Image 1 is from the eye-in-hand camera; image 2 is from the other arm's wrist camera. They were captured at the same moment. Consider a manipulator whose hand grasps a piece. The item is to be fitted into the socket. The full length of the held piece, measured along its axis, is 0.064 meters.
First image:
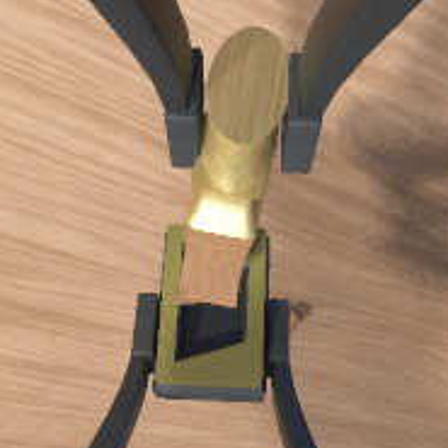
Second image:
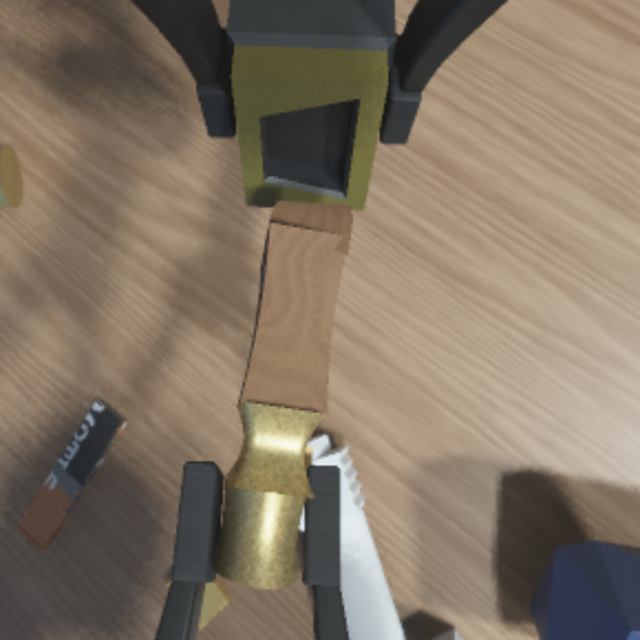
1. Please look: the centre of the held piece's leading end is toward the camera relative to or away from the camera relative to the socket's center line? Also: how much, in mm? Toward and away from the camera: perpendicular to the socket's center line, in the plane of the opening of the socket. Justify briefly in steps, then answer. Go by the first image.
The first image: leading end at (212, 266), socket at (213, 300)
The second image: leading end at (305, 220), socket at (307, 153)
Let g be the gap along the axis, d the offset away from the first image's camera, and s the offset to the right in the first image
s ≈ 0.3 mm
In the first image it looks 8.7 mm out along the axis: 0.29 g + 0.96 d = 8.7
In the second image it looks 13.3 mm out along the axis: 0.81 g + 0.59 d + 0.06 s = 13.3
Solving: g = 12.6 mm, d = 5.3 mm
Final answer: 5.3 mm away

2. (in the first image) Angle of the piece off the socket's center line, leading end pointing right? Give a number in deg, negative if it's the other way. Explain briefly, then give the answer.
Leading end at (212, 266)
50 mm back along its center line: (239, 134)
If it were straight, that would be at (208, 175)
The difference has a component of 33.7 px right
At about 5.29 px/mm, that's 33.7 / 5.29 = 6.4 mm
Its rear end leans asin(6.4 / 50) = 7° that way, so its leading end points left
Final answer: -7

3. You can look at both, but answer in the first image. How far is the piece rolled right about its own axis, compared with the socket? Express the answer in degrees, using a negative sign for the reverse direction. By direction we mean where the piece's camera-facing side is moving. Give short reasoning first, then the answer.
Across its leading end, its midline runs from (187, 261) to (237, 270)
Matched to the socket, that would run from (187, 263) to (237, 268)
So it's rolled about 7° left
Final answer: -7

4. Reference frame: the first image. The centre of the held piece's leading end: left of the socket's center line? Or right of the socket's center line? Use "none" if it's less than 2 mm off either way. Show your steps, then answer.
Leading end at (212, 266), socket at (213, 300)
Gap along the axis ≈ 12.7 mm
Pushed straight in, it lands at (213, 281)
Its miss has a component of 1.1 px right
Scale that way ≈ 3.75 px/mm
Offset = 1.1 / 3.75 = 0.3 mm
Final answer: none

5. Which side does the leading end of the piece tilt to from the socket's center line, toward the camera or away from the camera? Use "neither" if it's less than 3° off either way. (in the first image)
Toward

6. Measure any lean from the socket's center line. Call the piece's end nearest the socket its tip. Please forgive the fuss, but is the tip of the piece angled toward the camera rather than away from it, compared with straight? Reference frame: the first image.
Yes

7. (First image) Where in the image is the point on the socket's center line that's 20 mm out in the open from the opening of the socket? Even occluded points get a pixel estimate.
(211, 276)

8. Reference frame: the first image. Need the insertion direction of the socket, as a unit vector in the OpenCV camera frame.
[-0.03, 0.33, 0.94]

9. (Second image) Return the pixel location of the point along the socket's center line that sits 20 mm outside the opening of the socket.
(304, 239)

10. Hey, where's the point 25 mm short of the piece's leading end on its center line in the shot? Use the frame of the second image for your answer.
(287, 344)

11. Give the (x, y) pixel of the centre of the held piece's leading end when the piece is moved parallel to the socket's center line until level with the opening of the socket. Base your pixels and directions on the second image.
(307, 168)

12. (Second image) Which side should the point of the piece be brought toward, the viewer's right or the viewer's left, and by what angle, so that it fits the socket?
The viewer's left, 6°

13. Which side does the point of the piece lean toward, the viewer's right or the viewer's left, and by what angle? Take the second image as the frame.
The viewer's right, 6°
